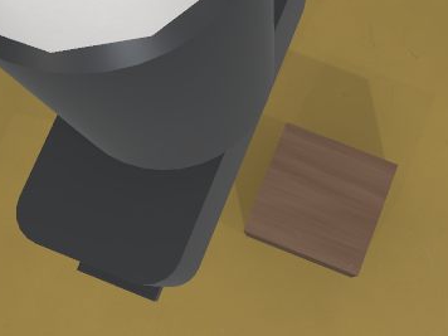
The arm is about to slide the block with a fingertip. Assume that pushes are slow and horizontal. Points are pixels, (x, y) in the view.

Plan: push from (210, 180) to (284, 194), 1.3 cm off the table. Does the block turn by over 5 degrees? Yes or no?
No

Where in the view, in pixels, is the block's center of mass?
(319, 201)
